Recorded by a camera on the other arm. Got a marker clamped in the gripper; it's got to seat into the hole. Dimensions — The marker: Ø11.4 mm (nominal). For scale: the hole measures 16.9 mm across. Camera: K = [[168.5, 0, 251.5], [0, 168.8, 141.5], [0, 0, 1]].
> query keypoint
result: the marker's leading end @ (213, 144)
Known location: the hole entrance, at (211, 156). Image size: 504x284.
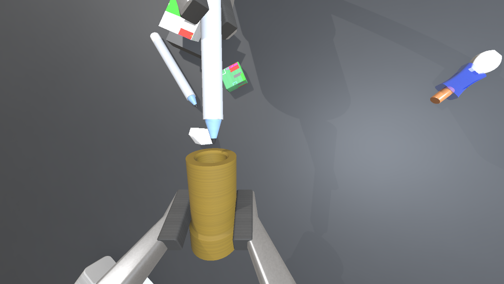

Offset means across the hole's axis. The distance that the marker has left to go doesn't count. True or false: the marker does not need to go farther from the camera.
True
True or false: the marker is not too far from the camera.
False
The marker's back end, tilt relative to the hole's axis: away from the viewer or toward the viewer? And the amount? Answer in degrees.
away, 13°
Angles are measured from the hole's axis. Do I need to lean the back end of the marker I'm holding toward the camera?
Yes.
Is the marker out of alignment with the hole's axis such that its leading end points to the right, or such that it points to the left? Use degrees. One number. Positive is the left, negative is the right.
1
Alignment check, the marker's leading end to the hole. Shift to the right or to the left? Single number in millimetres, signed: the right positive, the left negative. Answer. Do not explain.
-1.4
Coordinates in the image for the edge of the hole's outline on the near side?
(211, 162)
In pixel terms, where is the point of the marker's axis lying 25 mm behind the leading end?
(212, 101)
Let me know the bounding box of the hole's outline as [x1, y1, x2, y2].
[195, 150, 227, 162]
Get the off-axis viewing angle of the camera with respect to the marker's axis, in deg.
85°
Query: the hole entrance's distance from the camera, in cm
9.7 cm
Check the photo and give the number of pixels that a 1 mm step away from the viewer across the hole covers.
0.6
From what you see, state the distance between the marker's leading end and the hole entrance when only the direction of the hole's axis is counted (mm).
4.9 mm
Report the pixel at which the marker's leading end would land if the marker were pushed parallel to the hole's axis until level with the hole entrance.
(214, 152)
